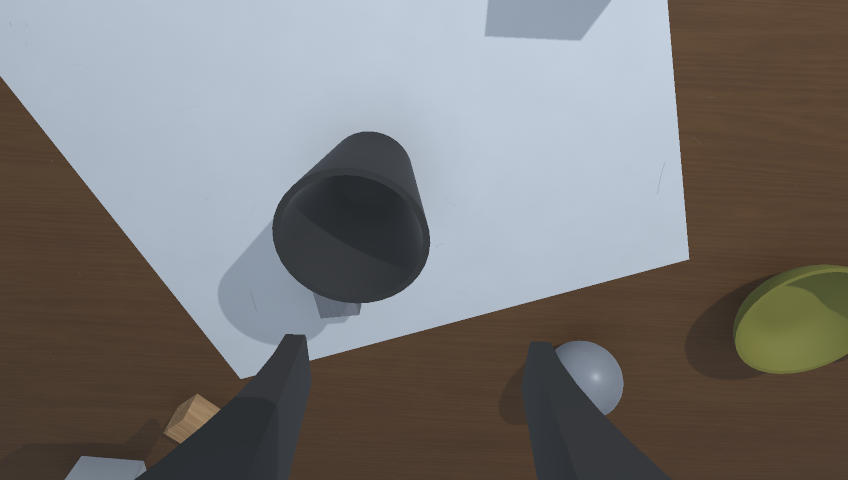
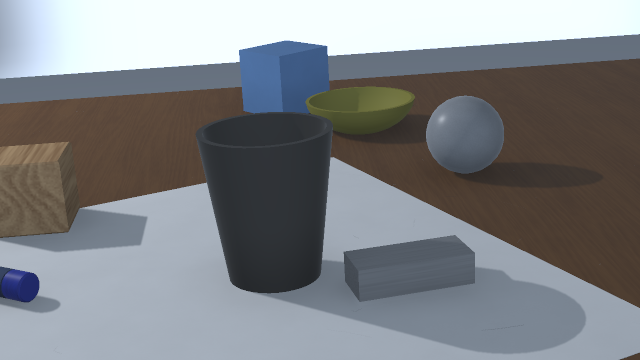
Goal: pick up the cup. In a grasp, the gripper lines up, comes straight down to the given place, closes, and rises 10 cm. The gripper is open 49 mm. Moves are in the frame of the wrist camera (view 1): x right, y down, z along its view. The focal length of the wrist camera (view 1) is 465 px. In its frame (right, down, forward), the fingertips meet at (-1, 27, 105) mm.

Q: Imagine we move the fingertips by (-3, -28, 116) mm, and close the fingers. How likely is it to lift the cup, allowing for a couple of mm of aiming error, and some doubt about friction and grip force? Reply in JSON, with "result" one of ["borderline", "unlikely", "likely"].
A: {"result": "borderline"}

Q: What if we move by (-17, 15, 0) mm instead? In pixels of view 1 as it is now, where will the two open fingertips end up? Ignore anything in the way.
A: (233, 426) and (450, 432)
